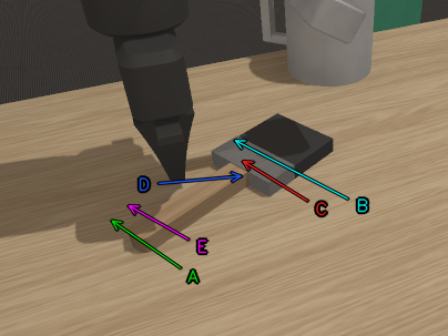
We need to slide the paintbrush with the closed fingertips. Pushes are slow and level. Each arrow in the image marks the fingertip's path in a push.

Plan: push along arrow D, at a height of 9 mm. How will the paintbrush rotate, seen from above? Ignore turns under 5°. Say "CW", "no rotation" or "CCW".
CCW
